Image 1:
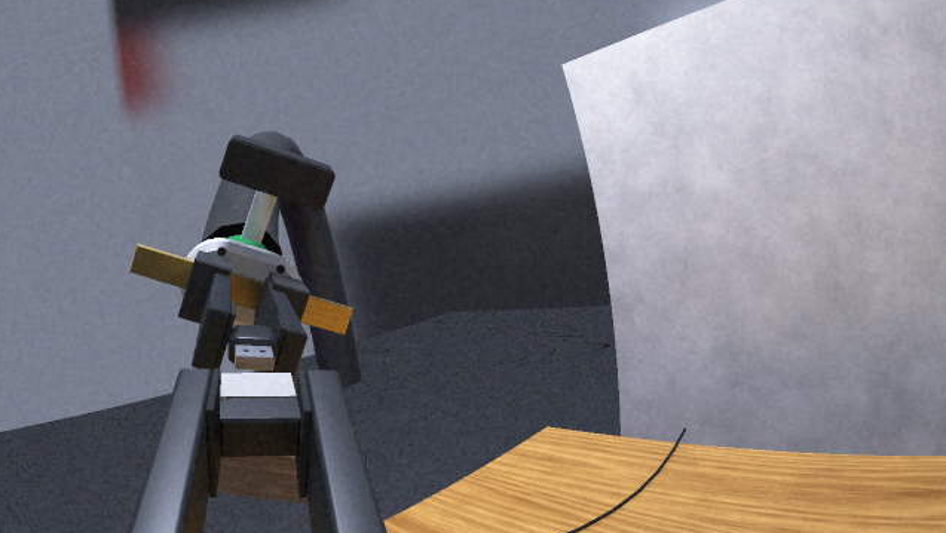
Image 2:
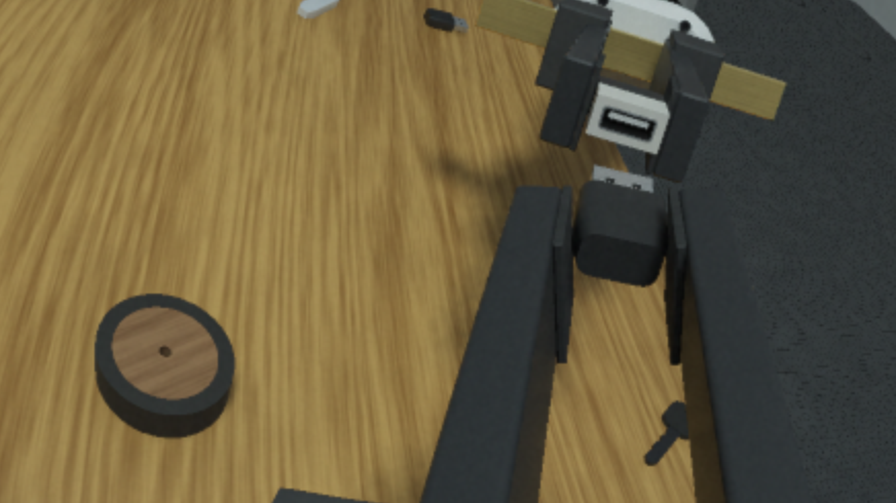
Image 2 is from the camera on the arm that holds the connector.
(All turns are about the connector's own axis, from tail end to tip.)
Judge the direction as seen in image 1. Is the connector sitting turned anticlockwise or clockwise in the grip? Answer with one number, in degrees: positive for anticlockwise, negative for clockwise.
13.5
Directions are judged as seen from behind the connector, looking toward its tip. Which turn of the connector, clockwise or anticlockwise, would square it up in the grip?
Anticlockwise
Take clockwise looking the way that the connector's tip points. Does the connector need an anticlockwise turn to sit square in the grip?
Yes
